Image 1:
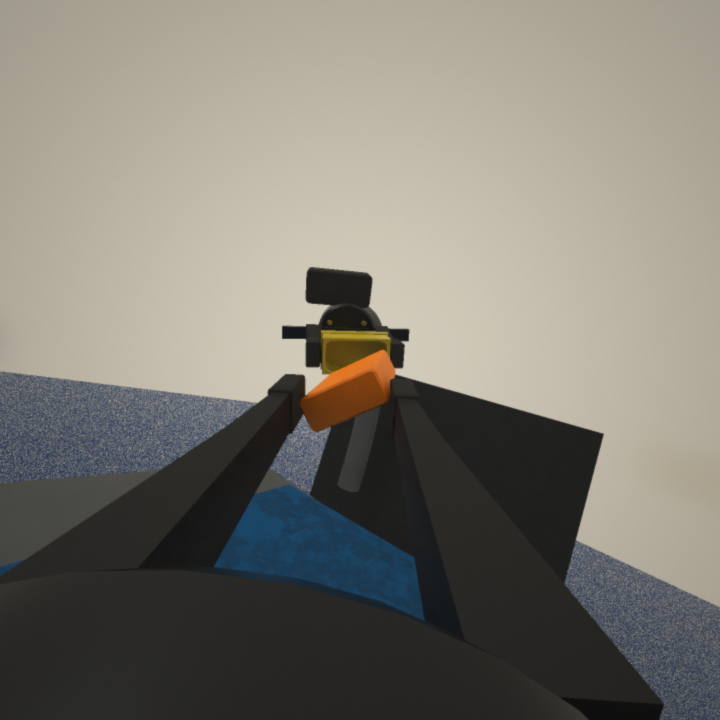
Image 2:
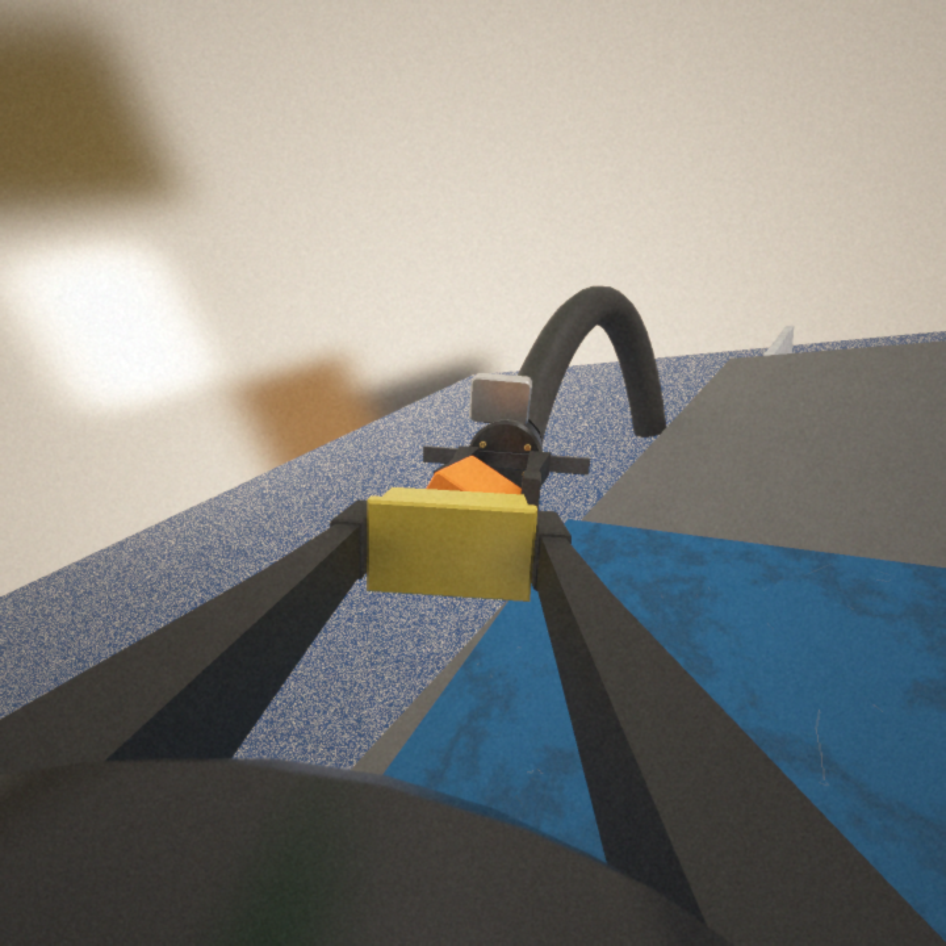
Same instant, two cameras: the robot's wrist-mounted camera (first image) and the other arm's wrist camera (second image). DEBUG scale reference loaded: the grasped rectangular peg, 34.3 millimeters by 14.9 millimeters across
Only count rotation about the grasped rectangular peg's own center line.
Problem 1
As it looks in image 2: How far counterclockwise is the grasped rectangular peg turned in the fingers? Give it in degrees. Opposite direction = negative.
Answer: -28
